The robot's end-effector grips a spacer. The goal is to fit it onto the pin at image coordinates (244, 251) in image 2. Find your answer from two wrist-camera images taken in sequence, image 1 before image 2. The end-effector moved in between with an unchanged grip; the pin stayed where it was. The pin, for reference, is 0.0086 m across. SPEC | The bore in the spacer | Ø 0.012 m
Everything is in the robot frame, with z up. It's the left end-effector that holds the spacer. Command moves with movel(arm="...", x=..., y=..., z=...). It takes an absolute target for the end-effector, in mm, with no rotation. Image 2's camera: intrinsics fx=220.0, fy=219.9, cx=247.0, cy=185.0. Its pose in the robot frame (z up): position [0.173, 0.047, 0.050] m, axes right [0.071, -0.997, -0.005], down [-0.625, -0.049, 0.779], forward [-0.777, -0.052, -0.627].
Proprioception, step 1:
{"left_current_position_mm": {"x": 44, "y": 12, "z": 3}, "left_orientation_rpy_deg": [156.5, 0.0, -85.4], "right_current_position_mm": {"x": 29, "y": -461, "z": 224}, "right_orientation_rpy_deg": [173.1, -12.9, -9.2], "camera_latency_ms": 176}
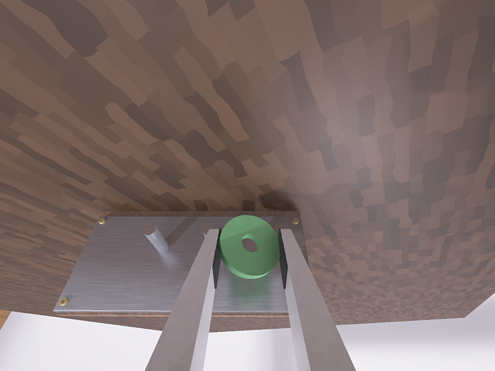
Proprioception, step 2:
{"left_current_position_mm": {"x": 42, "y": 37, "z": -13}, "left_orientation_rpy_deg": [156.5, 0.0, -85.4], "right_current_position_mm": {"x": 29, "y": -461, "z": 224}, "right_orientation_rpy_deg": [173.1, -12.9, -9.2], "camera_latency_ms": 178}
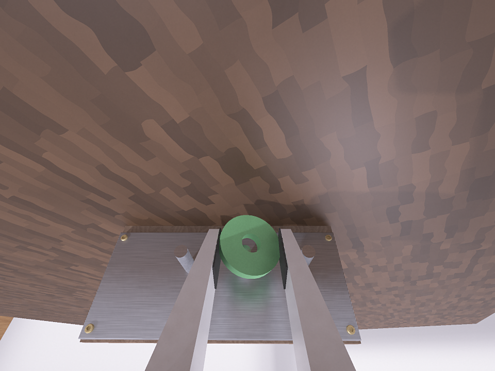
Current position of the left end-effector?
{"x": 42, "y": 37, "z": -13}

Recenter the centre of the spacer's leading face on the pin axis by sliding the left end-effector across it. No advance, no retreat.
movel(arm="left", x=42, y=39, z=-13)
